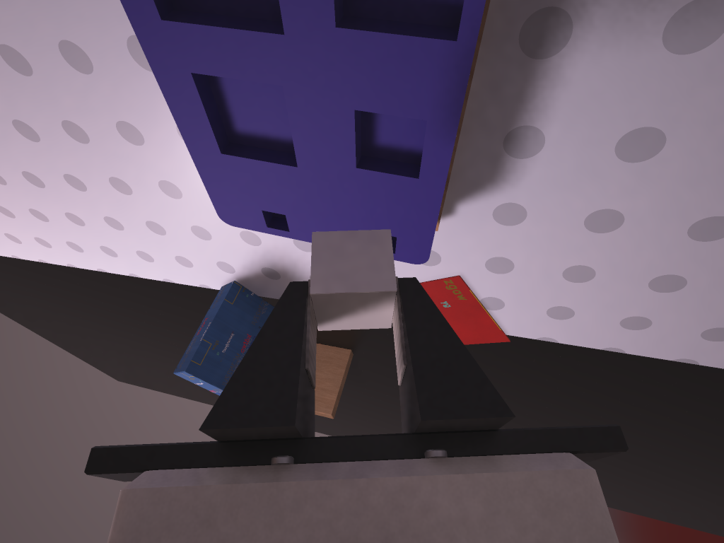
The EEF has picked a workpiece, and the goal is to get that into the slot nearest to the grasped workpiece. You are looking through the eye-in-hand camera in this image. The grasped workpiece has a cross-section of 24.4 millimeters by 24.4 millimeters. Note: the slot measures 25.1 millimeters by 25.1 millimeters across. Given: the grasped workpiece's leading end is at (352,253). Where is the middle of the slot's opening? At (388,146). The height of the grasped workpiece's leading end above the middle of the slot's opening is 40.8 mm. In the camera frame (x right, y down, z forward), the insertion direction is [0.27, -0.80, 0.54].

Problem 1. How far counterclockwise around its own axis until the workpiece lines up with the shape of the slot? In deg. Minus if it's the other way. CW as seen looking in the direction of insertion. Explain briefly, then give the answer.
Across its leading end, its midline runs from (315,254) to (388,252)
Matched to the slot, that would run from (316,254) to (388,251)
So it's rolled about 1° clockwise
Answer: 1
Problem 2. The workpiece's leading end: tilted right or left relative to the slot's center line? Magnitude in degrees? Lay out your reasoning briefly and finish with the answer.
Leading end at (352,253)
20 mm back along its center line: (354,305)
If it were straight, that would be at (334,303)
The difference has a component of 19.5 px right
At about 3.24 px/mm, that's 19.5 / 3.24 = 6.0 mm
Its tail end leans asin(6.0 / 20) = 17° that way, so its leading end points left
Answer: 17° left
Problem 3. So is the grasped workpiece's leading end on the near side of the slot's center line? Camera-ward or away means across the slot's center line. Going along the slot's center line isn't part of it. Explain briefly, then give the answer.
Leading end at (352,253), slot at (388,146)
Gap along the axis ≈ 40.8 mm
Pushed straight in, it lands at (381,173)
Its miss has a component of 27.9 px to the far side
Scale that way ≈ 2.1 px/mm
Offset = 27.9 / 2.1 = 13.3 mm
Answer: No
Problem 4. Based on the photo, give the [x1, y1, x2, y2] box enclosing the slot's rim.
[354, 109, 427, 178]
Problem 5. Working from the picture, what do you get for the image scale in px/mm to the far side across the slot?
2.3
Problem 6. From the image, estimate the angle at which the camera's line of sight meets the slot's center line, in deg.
39
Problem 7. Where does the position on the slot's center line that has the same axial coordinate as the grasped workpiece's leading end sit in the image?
(358,228)
